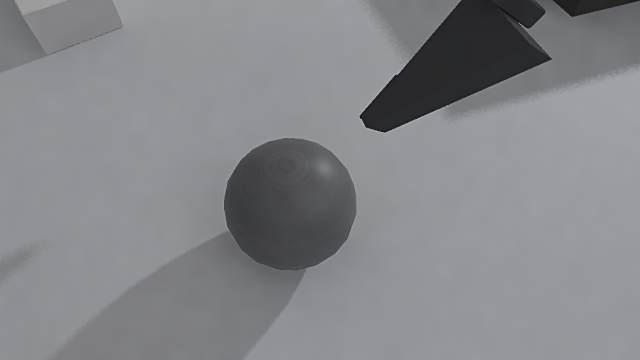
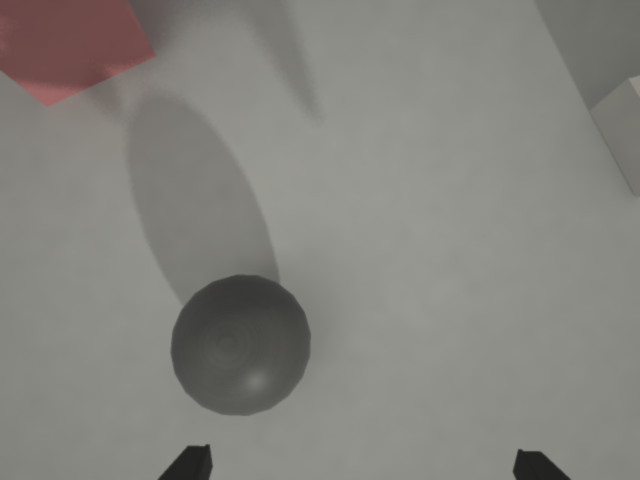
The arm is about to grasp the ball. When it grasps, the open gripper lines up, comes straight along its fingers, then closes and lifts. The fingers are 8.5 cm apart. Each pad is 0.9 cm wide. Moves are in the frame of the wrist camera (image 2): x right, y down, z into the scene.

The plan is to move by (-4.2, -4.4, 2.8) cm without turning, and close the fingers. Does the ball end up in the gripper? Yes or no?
No
